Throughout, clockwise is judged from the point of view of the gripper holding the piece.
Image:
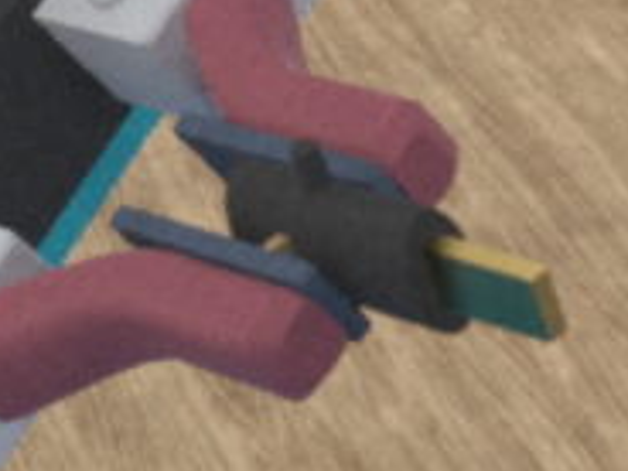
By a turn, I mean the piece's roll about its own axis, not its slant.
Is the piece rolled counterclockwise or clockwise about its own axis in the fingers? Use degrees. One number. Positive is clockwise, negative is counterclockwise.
-22
